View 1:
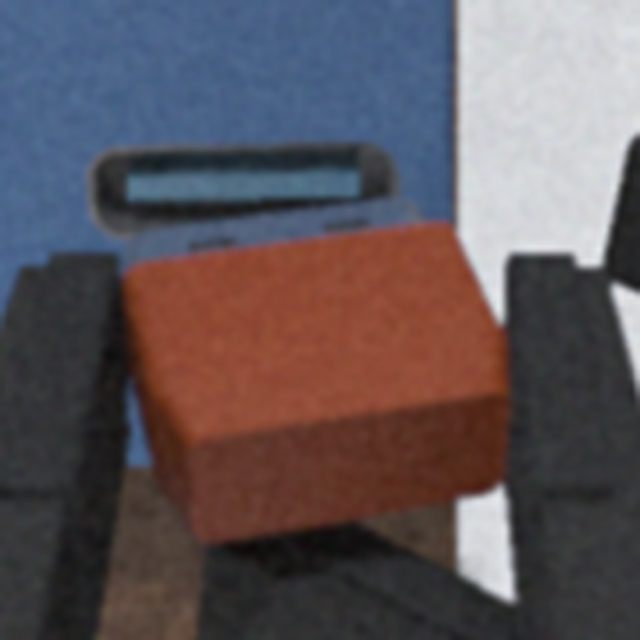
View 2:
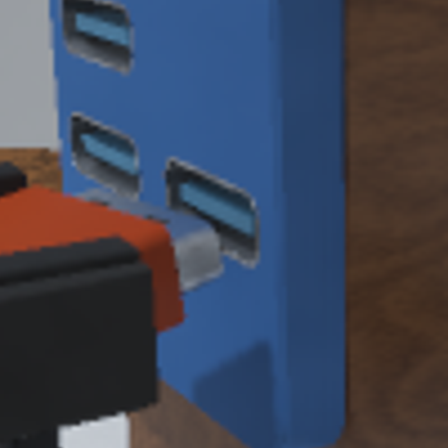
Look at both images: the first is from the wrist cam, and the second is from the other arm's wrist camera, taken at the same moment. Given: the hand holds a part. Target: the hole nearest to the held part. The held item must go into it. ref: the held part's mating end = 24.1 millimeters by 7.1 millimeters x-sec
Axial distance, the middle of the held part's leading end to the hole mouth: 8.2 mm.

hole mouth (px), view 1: [242, 191]
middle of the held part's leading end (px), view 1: [273, 247]
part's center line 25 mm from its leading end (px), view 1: [347, 457]
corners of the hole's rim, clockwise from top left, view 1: [90, 152], [391, 147], [392, 229], [97, 234]
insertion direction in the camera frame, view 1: [0.00, -0.47, 0.88]
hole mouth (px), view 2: [209, 209]
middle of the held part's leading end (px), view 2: [154, 231]
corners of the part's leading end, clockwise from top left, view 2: [87, 184], [218, 222], [227, 283], [98, 239]
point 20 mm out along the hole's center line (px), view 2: [45, 234]
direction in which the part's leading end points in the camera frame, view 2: [0.69, -0.36, 0.62]
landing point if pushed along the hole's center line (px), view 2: [220, 221]
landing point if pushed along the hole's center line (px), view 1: [277, 198]

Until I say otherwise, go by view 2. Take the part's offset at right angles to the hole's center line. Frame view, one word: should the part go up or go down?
up

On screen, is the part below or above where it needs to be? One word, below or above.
below

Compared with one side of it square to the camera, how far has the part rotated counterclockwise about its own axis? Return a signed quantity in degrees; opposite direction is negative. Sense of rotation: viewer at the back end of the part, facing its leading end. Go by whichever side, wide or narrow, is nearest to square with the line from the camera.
-24

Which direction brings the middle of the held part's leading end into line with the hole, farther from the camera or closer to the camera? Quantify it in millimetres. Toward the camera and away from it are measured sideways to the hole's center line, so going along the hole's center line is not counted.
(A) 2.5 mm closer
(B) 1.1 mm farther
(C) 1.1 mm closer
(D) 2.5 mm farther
D

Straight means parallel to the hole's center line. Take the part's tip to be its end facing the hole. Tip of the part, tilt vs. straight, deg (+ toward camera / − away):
-11°

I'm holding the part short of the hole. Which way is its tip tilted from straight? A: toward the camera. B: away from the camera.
B

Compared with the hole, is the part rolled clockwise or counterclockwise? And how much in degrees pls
clockwise, 1°

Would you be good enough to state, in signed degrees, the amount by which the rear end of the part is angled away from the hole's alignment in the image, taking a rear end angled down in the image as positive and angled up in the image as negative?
+12°

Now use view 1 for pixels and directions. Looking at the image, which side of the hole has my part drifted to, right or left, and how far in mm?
Right, 2.9 mm

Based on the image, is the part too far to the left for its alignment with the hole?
No
